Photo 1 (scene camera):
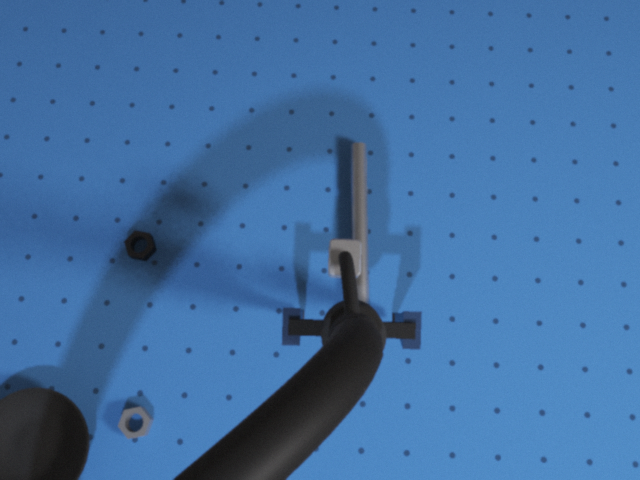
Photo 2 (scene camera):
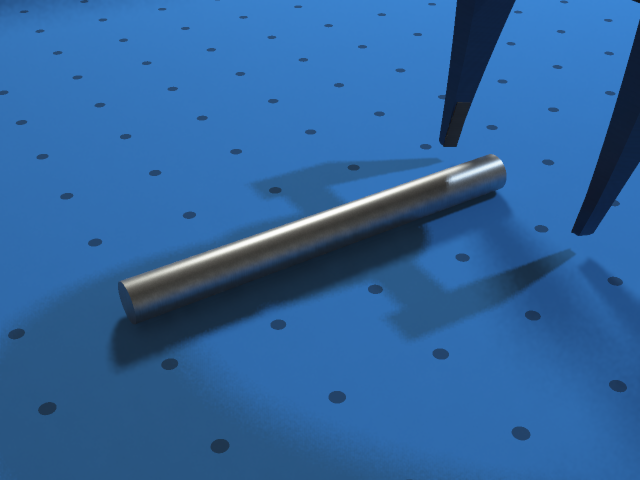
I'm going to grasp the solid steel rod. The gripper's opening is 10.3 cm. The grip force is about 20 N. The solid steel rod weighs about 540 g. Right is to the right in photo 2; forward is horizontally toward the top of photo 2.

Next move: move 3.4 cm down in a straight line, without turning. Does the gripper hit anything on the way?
Yes.
